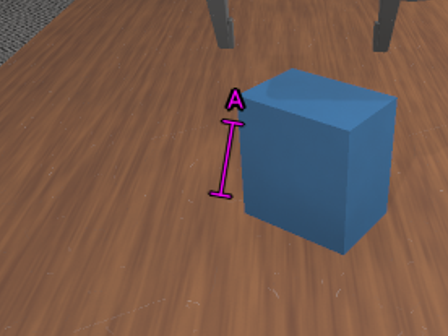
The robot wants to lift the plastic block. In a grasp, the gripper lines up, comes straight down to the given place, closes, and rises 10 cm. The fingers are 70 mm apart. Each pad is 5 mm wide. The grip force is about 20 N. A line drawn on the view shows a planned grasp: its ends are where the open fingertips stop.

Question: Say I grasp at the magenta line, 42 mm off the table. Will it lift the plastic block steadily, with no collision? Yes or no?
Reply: No
